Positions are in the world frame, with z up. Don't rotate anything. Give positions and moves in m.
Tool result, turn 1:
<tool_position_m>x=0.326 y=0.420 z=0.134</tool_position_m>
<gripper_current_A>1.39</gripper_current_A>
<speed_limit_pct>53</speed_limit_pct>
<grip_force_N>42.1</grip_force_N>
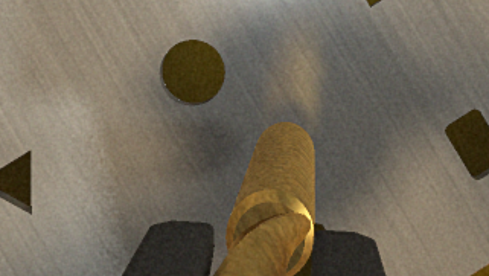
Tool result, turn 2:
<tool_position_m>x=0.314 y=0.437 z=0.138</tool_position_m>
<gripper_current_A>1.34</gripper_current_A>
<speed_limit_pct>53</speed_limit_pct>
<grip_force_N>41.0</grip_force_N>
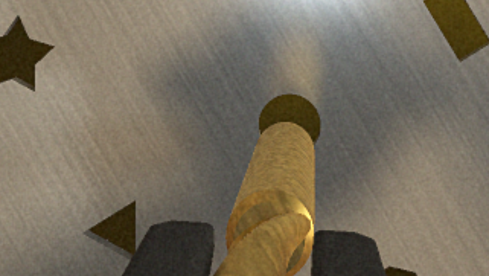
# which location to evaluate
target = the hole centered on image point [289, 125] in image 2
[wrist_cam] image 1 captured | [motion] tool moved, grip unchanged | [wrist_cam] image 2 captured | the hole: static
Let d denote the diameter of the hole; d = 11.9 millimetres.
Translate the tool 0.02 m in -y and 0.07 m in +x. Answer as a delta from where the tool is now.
x=0.070 y=-0.020 z=0.000
